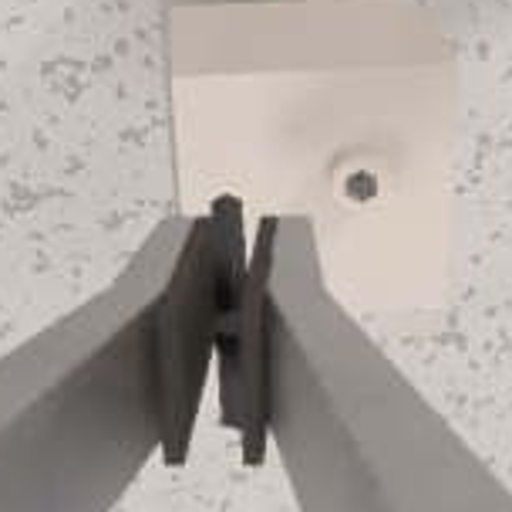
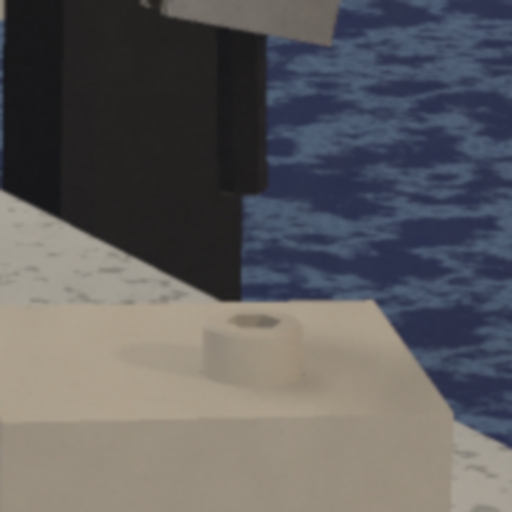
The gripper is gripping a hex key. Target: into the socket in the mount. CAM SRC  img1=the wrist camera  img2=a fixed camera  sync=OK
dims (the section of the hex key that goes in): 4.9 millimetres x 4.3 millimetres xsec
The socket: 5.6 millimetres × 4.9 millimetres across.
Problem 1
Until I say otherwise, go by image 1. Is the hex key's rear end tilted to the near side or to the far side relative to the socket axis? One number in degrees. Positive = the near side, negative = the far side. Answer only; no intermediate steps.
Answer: -1
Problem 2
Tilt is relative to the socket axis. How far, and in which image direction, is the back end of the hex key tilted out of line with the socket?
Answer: 2° to the left
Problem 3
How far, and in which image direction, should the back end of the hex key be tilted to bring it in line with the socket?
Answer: 2° to the right
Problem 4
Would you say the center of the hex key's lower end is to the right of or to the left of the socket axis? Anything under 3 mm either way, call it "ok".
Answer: left
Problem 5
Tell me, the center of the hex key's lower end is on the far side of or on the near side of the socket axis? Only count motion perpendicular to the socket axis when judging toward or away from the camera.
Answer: near side
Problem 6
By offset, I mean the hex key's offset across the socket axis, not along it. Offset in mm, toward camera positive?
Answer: 6 mm
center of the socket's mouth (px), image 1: (361, 186)
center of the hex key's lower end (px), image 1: (226, 207)
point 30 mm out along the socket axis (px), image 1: (398, 292)
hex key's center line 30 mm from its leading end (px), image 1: (234, 331)
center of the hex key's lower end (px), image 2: (242, 192)
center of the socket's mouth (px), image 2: (253, 321)
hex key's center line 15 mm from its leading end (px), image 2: (241, 41)
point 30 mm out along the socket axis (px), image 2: (260, 9)
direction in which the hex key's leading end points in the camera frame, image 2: [-0.01, 0.97, 0.25]
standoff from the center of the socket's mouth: 8 mm
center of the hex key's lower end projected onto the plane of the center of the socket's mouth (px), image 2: (241, 268)
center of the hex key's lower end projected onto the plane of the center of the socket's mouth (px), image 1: (223, 183)
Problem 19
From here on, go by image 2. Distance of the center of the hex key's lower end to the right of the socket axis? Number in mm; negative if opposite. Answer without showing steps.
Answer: -1
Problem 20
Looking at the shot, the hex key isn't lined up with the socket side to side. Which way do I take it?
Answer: Right
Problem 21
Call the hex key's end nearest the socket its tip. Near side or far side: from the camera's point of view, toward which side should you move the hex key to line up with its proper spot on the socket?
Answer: Near side
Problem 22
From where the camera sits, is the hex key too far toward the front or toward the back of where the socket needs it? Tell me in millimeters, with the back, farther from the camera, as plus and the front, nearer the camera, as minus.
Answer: +20 mm
